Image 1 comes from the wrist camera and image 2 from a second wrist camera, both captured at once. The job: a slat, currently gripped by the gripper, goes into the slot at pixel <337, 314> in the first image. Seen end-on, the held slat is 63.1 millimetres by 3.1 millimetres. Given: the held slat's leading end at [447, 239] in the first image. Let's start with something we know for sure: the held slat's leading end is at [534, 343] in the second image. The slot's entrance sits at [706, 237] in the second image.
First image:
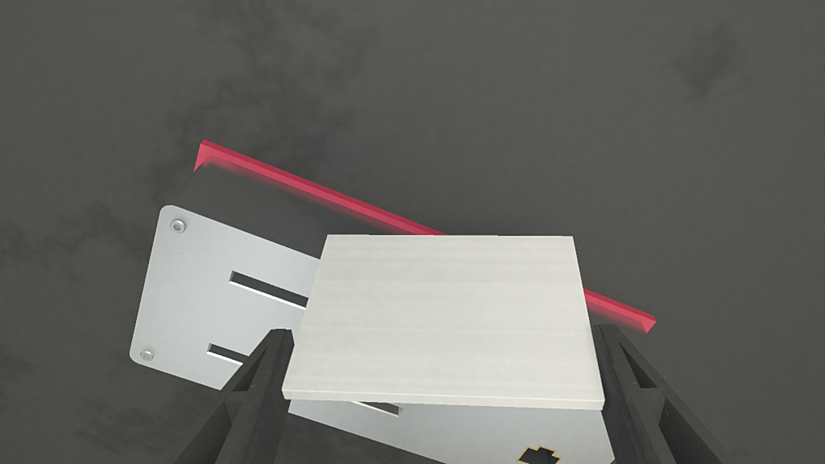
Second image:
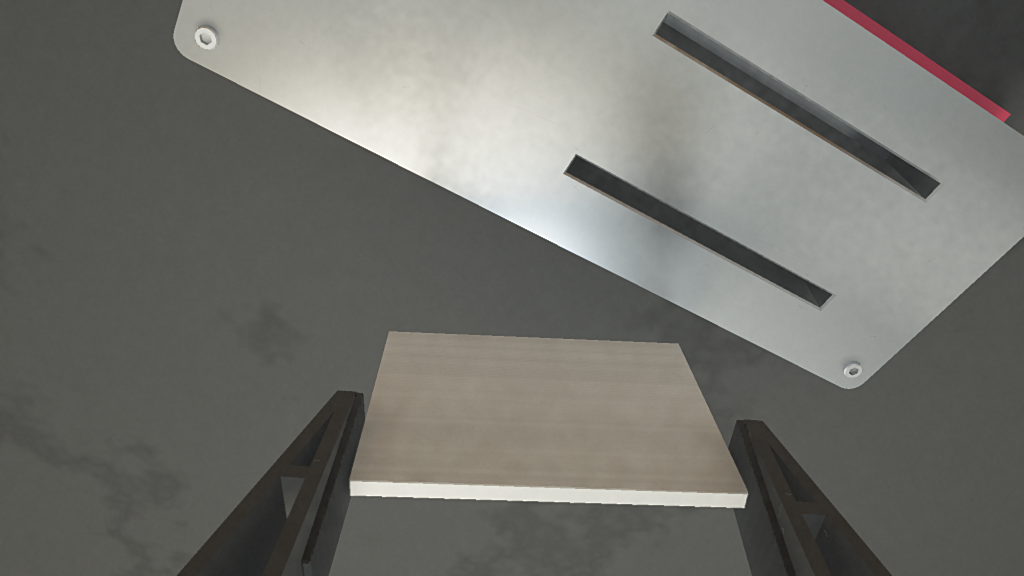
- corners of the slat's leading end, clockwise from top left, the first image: [327, 234], [572, 235], [571, 245], [329, 243]
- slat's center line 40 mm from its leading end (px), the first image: [440, 362]
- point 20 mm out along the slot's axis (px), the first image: [325, 362]
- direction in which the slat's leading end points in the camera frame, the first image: [0.08, -0.64, 0.76]
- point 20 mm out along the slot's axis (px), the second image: [728, 291]
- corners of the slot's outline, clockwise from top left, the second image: [576, 156], [833, 295], [820, 308], [565, 173]
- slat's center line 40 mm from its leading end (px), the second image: [546, 458]
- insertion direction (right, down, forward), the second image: [0.02, -0.56, 0.83]
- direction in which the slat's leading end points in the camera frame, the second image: [-0.02, -0.43, 0.90]
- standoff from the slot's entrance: 3.1 mm
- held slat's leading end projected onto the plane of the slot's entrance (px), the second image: [534, 334]
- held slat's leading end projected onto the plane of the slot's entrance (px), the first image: [447, 233]
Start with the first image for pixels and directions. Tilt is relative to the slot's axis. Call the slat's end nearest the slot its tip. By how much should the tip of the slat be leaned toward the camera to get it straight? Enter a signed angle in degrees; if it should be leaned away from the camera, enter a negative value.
-9°
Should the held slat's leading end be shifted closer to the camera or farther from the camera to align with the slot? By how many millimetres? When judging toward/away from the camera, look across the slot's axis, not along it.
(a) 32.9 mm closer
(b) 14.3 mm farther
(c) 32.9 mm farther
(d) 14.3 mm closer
c
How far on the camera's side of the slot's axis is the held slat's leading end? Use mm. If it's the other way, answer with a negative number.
32.9
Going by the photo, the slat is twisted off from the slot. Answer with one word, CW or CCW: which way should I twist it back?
CW
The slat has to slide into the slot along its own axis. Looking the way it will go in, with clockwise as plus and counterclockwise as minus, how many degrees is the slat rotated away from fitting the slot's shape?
-26°
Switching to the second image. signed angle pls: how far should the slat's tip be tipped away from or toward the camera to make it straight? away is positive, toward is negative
-8°
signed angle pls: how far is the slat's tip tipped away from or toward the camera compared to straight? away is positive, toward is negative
+8°
